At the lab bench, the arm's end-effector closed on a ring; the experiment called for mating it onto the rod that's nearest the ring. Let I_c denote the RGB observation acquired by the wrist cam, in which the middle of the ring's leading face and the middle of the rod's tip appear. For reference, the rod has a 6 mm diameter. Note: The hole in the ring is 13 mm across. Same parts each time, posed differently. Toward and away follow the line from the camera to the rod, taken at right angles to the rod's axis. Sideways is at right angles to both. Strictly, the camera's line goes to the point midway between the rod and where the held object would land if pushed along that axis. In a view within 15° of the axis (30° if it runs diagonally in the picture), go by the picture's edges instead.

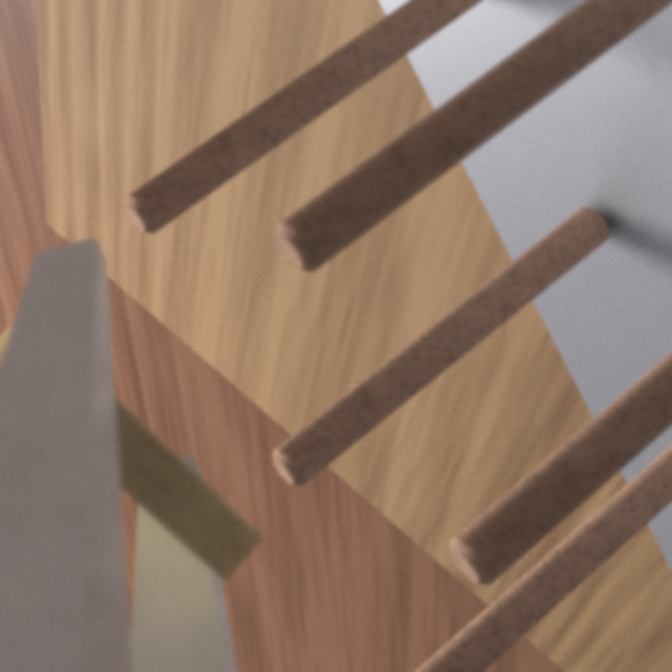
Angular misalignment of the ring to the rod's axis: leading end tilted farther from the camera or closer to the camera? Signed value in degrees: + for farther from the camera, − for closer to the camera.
-11

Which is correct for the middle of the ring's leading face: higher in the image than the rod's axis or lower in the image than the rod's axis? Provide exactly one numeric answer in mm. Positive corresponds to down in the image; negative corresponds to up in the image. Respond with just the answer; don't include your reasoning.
+4.7
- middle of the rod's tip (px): (289, 253)
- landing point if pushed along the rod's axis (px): (313, 293)

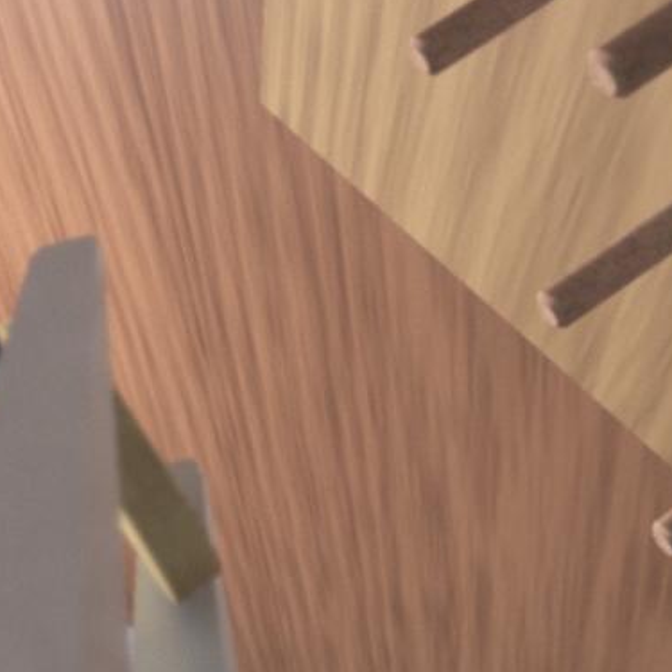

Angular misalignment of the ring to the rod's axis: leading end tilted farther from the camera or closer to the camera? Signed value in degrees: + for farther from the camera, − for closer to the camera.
0

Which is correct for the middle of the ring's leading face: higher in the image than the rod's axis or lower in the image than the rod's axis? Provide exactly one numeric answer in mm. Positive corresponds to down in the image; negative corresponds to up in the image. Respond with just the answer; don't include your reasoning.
+3.2
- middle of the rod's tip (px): (601, 79)
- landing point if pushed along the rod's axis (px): (617, 105)

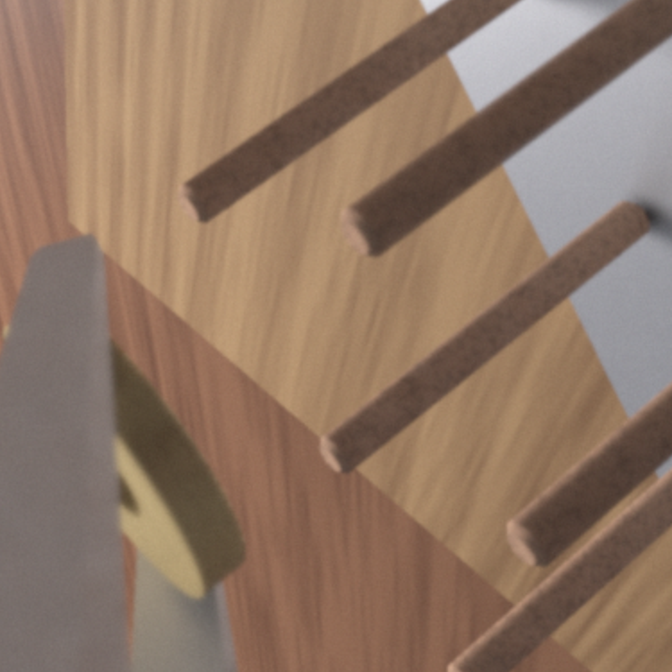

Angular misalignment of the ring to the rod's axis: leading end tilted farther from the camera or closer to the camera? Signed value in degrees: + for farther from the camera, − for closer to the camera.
0

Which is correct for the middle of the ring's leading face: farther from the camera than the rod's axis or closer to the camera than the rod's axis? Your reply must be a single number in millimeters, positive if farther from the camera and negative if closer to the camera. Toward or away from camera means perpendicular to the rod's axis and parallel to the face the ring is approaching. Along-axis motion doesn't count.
+1.2

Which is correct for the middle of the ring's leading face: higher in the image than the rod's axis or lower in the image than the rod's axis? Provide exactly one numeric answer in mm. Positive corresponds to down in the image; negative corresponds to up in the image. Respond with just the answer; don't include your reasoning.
+2.6
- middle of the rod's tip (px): (354, 238)
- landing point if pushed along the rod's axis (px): (366, 261)

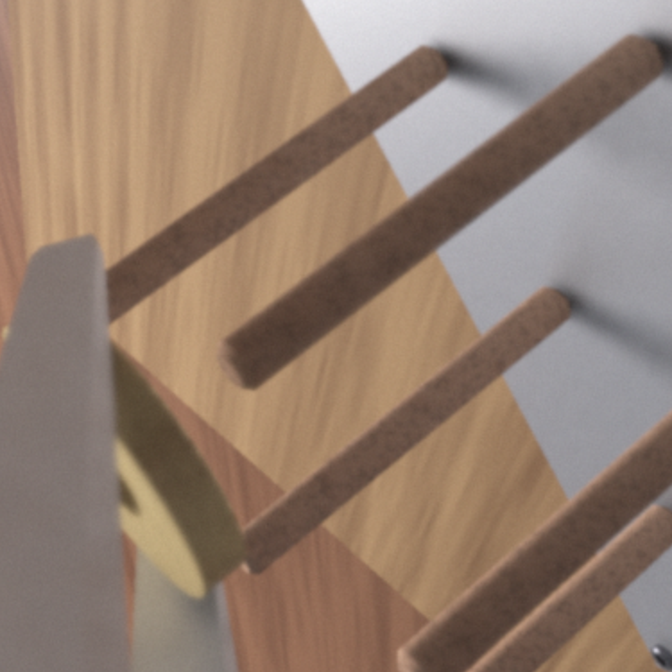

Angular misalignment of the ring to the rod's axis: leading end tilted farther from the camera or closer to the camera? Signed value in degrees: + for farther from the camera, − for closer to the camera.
0

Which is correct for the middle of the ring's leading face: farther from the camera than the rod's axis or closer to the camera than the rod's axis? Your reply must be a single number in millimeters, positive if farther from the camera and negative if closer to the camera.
-1.4

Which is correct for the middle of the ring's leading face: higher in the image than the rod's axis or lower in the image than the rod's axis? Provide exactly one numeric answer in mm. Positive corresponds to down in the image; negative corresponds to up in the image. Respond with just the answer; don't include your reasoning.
-0.7
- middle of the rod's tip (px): (229, 371)
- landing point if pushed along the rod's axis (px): (228, 363)
